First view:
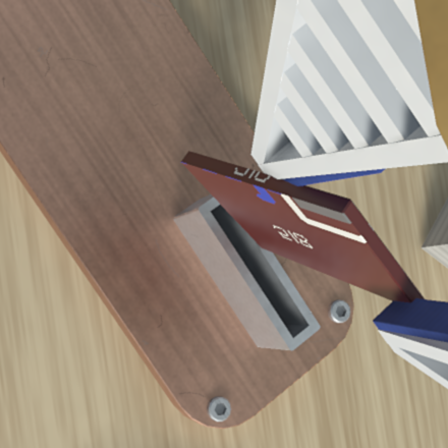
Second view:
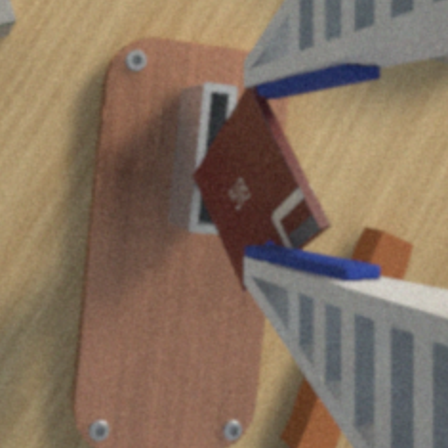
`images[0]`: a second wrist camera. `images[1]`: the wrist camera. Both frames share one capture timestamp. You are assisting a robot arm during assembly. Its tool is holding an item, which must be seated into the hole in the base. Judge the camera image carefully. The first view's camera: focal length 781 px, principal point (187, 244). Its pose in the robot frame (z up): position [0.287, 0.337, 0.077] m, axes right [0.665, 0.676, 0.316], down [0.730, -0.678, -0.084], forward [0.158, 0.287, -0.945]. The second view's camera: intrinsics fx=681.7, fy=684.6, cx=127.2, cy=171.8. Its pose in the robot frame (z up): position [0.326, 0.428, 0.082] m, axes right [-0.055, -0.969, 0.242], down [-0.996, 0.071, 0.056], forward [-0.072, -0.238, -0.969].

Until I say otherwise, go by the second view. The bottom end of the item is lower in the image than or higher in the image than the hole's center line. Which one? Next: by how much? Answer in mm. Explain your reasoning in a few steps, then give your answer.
Leading end at (221, 230), hole at (213, 159)
Gap along the axis ≈ 5.7 mm
Pushed straight in, it lands at (210, 226)
Its miss has a component of 66.4 px down in the image
Scale that way ≈ 5.18 px/mm
Offset = 66.4 / 5.18 = 12.8 mm
Answer: Lower, 12.8 mm

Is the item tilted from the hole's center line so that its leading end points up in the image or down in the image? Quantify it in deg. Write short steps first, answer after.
Leading end at (221, 230)
30 mm back along its center line: (282, 159)
If it were straight, that would be at (300, 259)
The difference has a component of 94.2 px up in the image
At about 6.91 px/mm, that's 94.2 / 6.91 = 13.6 mm
Its tail end leans asin(13.6 / 30) = 27° that way, so its leading end points down in the image
Answer: Down, 27 deg

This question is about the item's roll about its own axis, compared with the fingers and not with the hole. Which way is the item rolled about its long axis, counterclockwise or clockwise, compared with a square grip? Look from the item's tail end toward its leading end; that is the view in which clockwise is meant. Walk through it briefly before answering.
Across its leading end, its midline runs from (196, 174) to (248, 290)
Square in the fingers, that would run from (213, 172) to (231, 294)
So it's rolled about 16° counterclockwise
Answer: Counterclockwise

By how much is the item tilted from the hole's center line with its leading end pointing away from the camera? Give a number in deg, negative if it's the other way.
10

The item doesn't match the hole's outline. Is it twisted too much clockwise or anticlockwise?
anticlockwise
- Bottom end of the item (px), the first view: (226, 202)
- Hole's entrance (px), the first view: (260, 269)
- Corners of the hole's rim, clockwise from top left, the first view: (210, 211), (227, 199), (309, 325), (293, 338)
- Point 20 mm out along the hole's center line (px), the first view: (317, 261)
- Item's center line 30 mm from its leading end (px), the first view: (375, 255)
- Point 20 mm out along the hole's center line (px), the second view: (257, 163)
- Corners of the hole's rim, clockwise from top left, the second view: (211, 91), (229, 93), (215, 225), (197, 224)
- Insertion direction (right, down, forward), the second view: [-0.24, -0.06, 0.97]
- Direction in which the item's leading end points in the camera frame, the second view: [-0.18, 0.43, 0.89]
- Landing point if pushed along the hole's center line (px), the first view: (213, 206)

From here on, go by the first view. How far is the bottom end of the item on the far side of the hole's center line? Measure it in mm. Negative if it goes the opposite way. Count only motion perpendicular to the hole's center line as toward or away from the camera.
-5.5

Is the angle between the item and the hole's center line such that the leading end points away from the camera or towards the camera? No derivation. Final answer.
Towards

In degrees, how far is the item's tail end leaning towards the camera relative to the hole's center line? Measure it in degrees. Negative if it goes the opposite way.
-16
